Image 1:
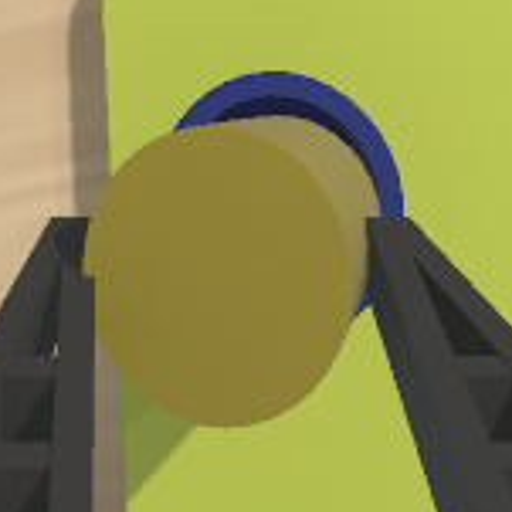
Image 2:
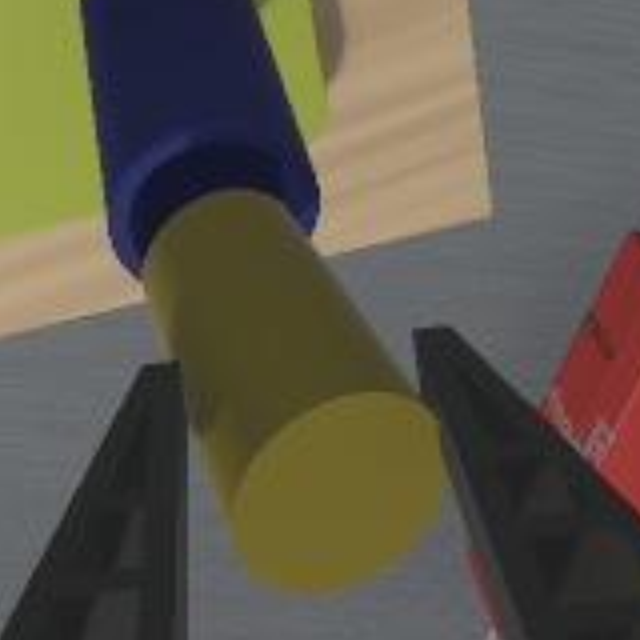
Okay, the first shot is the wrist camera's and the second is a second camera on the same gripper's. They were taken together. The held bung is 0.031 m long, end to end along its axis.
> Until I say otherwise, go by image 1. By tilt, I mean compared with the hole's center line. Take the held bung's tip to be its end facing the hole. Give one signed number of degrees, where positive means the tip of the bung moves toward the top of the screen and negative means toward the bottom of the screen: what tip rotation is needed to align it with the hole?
-3

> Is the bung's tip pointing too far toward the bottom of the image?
No
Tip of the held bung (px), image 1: [284, 218]
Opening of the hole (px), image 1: [278, 203]
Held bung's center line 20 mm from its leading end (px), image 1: [242, 251]
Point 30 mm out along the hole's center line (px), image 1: [279, 231]
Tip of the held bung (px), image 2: [222, 262]
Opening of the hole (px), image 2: [215, 215]
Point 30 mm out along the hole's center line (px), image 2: [269, 443]
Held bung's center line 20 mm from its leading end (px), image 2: [294, 401]
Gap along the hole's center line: 8 mm
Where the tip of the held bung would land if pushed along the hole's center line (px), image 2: [210, 211]
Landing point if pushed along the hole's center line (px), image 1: [283, 211]
